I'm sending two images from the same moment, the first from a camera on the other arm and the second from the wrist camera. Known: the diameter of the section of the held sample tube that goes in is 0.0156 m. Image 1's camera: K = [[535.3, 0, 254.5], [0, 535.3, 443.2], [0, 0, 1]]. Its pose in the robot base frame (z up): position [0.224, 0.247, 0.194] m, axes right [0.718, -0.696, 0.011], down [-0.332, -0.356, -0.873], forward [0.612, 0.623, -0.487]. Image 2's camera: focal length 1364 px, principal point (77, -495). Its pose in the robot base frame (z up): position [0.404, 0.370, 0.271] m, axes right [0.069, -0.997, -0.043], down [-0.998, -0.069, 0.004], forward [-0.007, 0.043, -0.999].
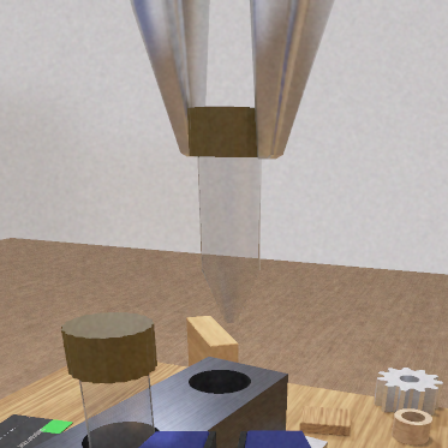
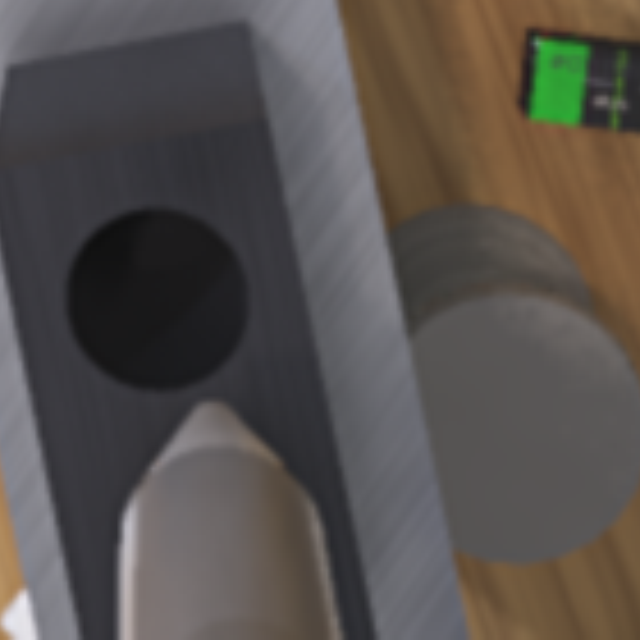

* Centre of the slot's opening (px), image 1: (219, 381)
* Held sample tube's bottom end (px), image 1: (231, 321)
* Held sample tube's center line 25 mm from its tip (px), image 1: (230, 225)
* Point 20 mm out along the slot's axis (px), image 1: (218, 315)
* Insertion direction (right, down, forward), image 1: [-0.01, 0.87, 0.49]
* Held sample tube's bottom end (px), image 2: (212, 423)
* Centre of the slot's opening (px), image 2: (157, 300)
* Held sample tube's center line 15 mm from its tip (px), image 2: (223, 554)
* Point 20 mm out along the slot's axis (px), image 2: (160, 433)
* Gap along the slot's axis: 19 mm
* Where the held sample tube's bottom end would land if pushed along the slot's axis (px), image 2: (201, 295)
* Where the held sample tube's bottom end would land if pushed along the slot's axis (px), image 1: (231, 384)
